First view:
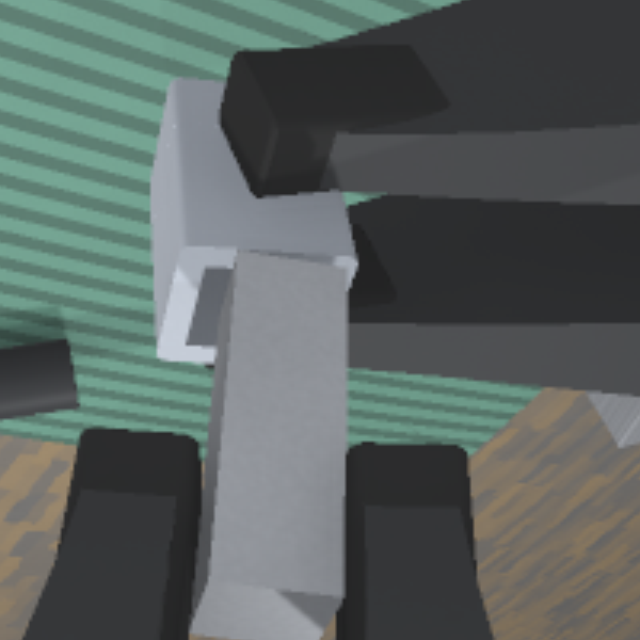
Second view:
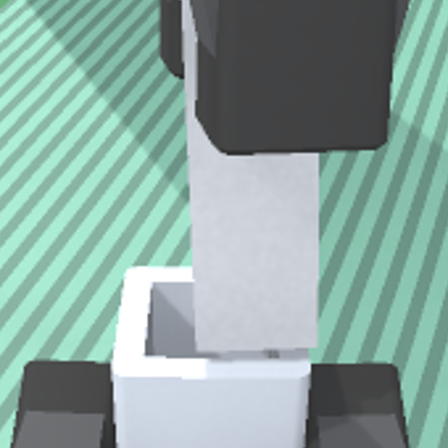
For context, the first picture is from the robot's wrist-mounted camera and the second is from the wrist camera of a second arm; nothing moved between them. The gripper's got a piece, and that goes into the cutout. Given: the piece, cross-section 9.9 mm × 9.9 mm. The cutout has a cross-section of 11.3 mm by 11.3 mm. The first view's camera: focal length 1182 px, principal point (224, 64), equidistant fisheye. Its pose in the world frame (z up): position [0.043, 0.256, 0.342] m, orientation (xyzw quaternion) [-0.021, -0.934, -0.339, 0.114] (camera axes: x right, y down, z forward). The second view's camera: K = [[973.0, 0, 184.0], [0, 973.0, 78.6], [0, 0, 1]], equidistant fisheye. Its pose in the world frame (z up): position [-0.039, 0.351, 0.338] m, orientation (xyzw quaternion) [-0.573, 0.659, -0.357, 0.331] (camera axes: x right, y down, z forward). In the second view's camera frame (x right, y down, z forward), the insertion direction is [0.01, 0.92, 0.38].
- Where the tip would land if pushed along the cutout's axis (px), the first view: (280, 286)
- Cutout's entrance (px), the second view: (211, 318)
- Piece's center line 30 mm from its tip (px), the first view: (265, 590)
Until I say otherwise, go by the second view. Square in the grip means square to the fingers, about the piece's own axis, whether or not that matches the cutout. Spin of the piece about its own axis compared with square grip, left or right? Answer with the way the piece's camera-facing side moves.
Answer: Left
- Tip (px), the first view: (281, 294)
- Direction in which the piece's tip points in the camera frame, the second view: [0.04, 0.97, 0.25]
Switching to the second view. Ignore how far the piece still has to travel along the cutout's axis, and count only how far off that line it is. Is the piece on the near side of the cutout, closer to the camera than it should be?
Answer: Yes
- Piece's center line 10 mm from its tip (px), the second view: (252, 215)
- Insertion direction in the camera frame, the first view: [-0.07, -0.61, 0.79]
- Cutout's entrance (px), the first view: (254, 311)
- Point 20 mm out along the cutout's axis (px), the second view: (213, 112)
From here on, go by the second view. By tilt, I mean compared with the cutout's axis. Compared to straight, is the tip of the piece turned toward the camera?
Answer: Yes
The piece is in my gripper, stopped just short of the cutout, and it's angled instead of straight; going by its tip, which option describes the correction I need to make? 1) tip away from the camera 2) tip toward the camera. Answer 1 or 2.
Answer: 1
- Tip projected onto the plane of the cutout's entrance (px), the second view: (253, 330)
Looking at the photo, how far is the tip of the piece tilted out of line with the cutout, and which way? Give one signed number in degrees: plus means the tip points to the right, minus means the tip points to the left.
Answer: 2°
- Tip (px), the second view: (254, 321)
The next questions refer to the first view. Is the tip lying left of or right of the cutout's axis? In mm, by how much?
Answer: Right, 2.7 mm
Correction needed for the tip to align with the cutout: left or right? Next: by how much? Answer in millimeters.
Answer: Left, 2.7 mm
